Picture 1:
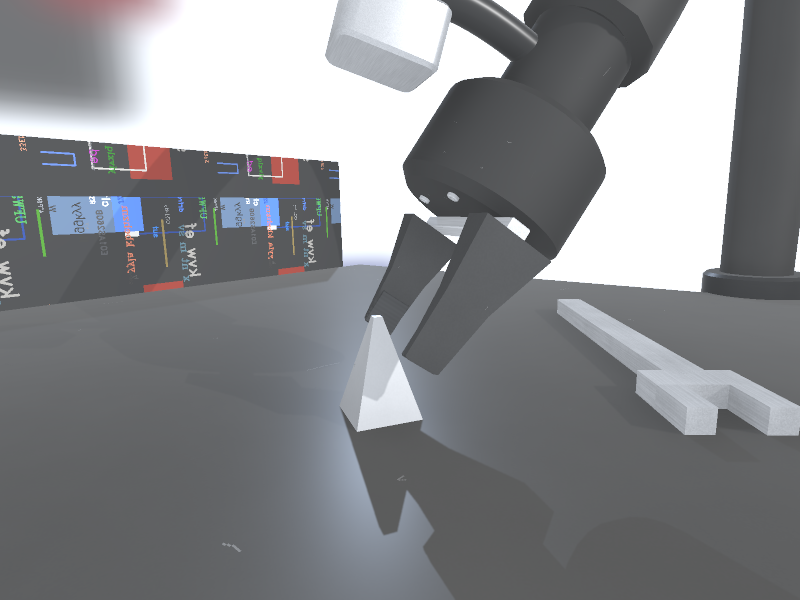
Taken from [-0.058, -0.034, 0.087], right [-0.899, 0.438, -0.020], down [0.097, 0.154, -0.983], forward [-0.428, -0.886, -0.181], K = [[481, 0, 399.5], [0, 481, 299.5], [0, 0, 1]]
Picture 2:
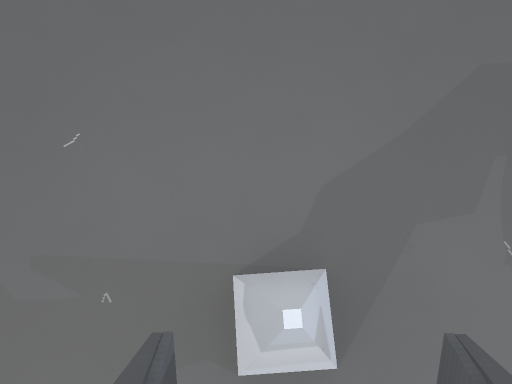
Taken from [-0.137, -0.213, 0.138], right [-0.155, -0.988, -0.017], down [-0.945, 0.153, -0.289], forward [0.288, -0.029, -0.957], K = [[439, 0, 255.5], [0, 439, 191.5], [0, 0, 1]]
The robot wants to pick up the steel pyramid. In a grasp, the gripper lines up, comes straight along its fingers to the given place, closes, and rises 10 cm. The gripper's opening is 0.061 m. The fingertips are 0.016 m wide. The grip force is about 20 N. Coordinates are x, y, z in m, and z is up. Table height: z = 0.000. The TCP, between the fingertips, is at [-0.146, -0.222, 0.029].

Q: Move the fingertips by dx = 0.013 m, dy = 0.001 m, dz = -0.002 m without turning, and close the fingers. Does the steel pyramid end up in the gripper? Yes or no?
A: Yes
